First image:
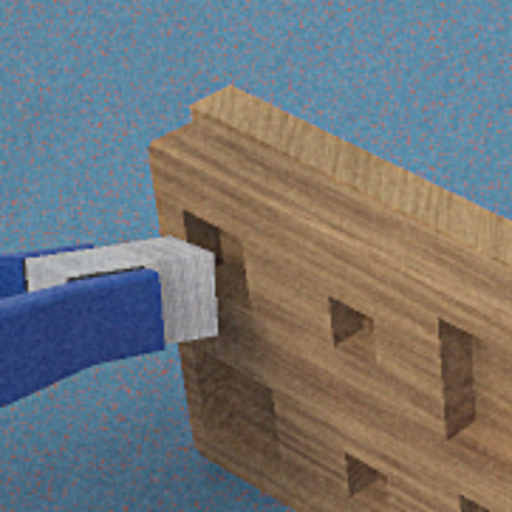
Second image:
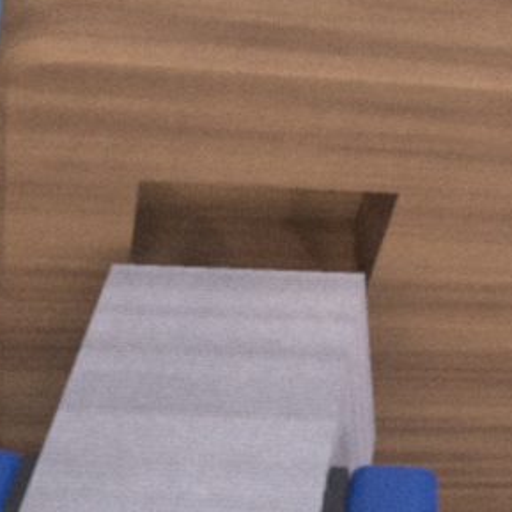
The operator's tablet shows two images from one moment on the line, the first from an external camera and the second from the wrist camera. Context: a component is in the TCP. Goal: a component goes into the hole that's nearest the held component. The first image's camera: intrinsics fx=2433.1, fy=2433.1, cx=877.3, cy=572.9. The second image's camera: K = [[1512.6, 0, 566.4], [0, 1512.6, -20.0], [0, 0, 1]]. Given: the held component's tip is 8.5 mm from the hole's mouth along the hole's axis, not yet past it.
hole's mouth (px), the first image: x=216, y=260
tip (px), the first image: x=194, y=285
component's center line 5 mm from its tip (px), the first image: x=177, y=288
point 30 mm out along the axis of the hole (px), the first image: x=129, y=307
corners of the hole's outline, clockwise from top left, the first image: x=181, y=208, x=241, y=239, x=251, y=311, x=192, y=280
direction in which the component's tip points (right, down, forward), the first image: [0.72, -0.23, 0.66]
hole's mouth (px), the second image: x=256, y=254
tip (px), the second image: x=249, y=354
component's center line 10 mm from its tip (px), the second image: x=227, y=442
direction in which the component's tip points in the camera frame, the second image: [0.03, -0.57, 0.82]
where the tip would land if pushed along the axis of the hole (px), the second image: x=251, y=274
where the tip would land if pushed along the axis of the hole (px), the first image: x=218, y=272
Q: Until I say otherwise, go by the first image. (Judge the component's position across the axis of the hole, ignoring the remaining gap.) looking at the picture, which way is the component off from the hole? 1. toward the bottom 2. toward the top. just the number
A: 1
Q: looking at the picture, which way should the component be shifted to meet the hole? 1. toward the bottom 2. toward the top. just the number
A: 2
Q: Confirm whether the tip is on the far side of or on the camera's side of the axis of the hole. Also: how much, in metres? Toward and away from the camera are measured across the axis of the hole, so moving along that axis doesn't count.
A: 0.002 m to the far side
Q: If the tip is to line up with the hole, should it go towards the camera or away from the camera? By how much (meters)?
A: 0.002 m towards
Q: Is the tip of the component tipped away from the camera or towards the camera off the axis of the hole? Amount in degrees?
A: 2° towards
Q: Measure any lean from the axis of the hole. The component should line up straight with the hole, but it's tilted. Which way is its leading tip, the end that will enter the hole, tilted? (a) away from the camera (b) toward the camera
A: b
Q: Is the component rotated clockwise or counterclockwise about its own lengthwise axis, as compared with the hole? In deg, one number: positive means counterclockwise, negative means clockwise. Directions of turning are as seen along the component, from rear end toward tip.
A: 13
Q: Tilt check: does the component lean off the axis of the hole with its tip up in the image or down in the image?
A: down
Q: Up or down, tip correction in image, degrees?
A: Up 17°
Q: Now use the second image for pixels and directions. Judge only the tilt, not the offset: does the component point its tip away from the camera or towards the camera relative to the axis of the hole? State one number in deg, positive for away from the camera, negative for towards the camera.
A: 13
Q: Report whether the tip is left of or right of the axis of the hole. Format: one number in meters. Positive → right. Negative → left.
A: 0.000
